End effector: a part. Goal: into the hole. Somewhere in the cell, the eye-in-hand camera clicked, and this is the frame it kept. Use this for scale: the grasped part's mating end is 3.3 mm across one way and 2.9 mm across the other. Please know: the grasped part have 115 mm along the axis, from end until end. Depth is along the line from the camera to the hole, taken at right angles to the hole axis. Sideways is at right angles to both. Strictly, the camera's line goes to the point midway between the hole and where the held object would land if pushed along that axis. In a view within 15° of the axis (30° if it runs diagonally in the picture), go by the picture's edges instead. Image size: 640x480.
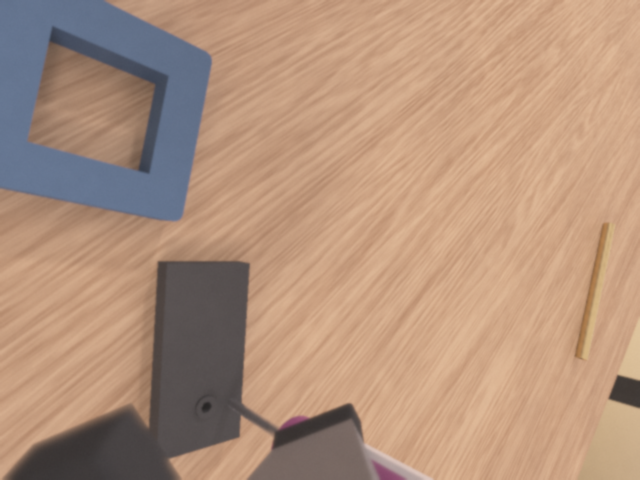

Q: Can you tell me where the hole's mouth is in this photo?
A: [206, 407]
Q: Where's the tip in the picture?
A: [231, 402]
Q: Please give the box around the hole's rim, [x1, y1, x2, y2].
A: [201, 401, 211, 412]
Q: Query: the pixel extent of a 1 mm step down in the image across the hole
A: 3.4
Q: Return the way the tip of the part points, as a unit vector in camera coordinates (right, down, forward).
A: [-0.57, 0.05, 0.82]
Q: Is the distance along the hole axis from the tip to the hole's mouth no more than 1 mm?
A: Yes
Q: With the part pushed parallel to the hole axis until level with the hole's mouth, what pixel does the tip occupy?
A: [230, 401]
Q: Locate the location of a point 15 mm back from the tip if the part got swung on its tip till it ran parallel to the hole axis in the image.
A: [254, 419]
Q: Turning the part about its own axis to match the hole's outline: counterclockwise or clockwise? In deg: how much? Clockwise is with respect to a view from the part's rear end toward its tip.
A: Unclear from this view: probably between 15 deg clockwise and 14 deg counterclockwise. I'd look again from closer, or from another side.
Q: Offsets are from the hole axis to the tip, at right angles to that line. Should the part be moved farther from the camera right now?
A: No
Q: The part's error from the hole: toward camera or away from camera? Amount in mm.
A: Away from camera, 6.6 mm.
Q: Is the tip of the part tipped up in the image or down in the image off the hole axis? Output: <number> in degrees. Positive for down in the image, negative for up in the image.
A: +1
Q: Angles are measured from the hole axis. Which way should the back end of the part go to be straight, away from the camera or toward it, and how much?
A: Away from the camera, 9 degrees.
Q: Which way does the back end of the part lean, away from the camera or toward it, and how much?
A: Toward the camera, 9 degrees.
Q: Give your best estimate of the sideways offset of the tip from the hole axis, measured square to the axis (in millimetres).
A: 8.8
